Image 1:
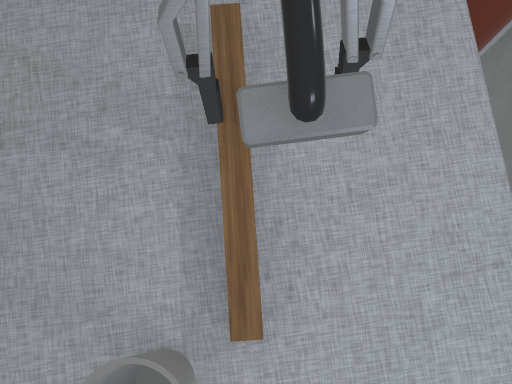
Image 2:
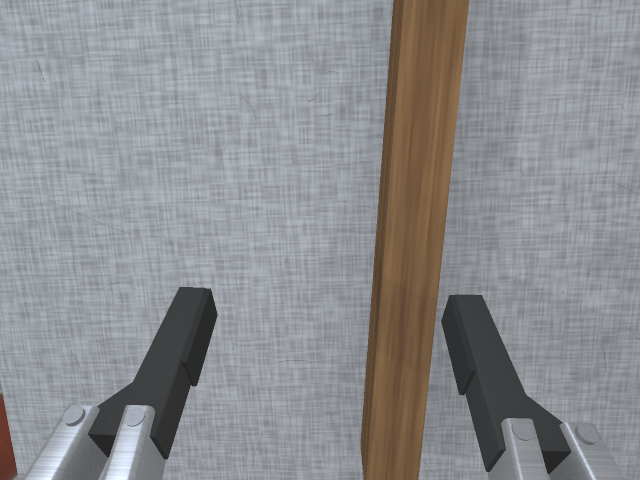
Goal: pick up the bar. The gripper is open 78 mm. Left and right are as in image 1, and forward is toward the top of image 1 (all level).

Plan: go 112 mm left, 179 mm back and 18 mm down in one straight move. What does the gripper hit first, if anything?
The cup
